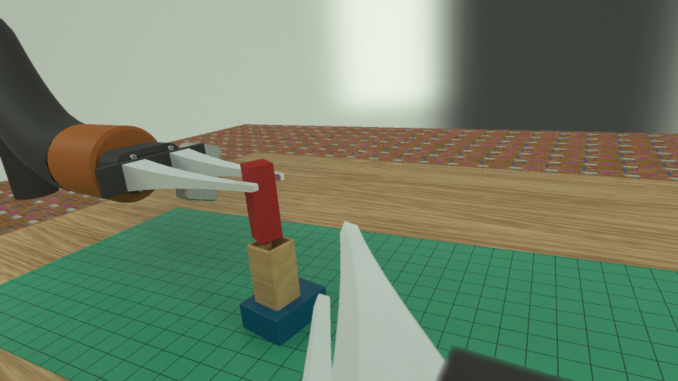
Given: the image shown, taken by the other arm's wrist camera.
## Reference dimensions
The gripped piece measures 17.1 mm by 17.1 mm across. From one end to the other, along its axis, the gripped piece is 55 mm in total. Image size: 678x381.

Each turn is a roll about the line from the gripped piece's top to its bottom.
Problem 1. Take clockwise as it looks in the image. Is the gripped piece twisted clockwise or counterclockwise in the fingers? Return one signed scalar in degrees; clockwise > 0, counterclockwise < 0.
27

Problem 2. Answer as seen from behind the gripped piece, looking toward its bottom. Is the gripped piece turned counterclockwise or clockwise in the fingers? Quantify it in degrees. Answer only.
clockwise, 27°

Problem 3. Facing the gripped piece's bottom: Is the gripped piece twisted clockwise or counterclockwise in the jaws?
counterclockwise

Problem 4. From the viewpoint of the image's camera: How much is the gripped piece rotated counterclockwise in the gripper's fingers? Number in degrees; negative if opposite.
-27
